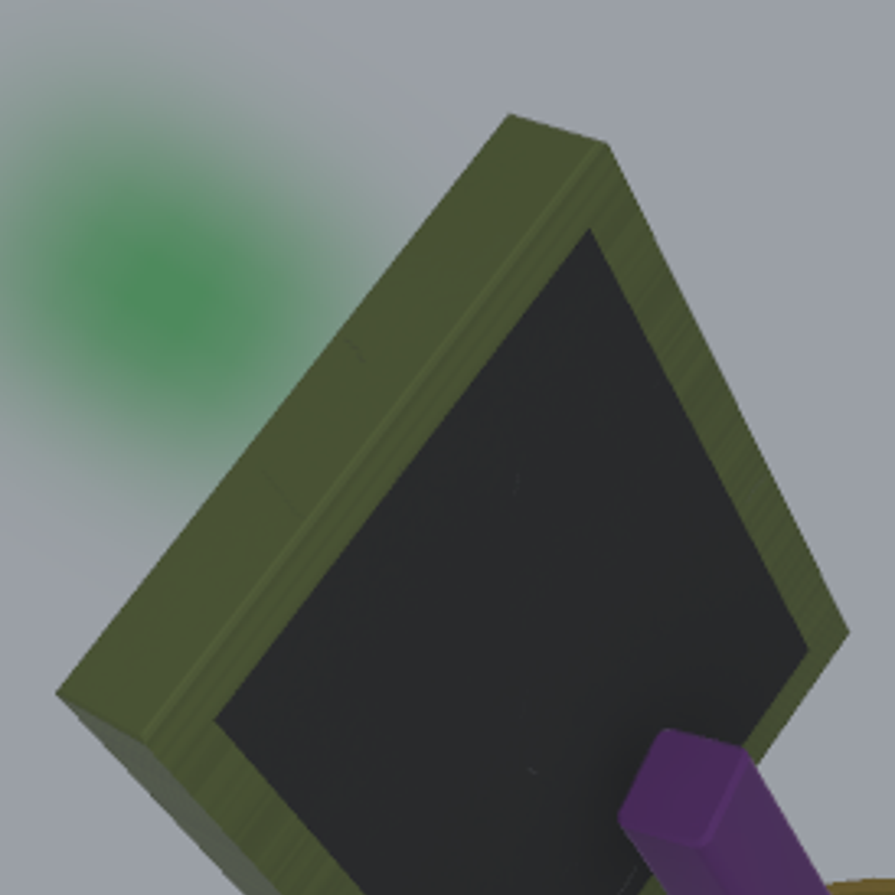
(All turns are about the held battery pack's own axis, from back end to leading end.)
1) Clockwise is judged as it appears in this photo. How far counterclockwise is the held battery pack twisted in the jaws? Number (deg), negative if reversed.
-10
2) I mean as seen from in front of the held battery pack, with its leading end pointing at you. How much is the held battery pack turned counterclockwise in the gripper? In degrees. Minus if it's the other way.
-10
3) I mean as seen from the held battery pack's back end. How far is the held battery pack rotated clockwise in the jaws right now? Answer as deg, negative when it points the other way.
-10
